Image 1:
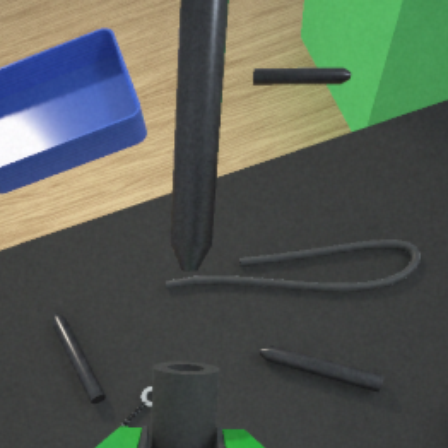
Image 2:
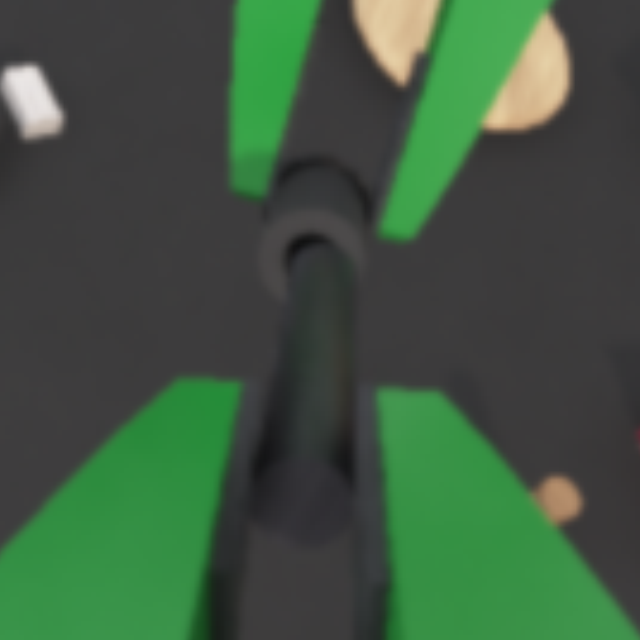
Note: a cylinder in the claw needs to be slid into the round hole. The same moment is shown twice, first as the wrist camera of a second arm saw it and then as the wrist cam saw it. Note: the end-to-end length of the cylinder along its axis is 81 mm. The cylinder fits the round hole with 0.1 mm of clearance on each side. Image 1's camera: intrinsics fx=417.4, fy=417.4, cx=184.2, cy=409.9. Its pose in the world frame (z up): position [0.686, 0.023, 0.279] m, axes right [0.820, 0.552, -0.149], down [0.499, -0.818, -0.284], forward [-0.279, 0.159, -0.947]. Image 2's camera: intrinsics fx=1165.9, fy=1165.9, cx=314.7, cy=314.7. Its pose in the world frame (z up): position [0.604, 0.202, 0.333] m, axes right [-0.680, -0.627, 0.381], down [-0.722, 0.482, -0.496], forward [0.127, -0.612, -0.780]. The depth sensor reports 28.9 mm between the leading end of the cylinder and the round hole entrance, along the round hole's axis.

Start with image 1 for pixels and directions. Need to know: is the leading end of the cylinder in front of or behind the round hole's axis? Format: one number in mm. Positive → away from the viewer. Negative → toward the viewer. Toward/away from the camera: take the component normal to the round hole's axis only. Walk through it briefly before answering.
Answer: Image 1: tip at (189, 270), round hole at (186, 367)
Image 2: tip at (324, 262), round hole at (311, 260)
Let g be the gap along the axis, d the offset away from image 1's camera, and s the offset to the right in image 1
s ≈ -0.3 mm
In image 1 it looks 26.6 mm out along the axis: 0.98 g + 0.19 d = 26.6
In image 2 it looks 0.2 mm out along the axis: 0.32 g + 0.93 d - 0.19 s = 0.2
Solving: g = 29.1 mm, d = -9.8 mm
Final answer: -9.8
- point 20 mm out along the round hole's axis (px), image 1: (189, 302)
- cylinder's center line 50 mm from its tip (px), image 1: (201, 53)
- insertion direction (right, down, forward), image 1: [-0.04, 0.96, 0.29]
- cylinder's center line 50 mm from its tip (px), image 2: (313, 383)
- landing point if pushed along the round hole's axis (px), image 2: (327, 215)
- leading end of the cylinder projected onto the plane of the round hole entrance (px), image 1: (184, 373)
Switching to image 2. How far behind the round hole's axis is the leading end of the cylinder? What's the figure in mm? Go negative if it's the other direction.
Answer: -9.6
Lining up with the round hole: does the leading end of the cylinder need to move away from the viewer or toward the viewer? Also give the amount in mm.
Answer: away, 9.6 mm
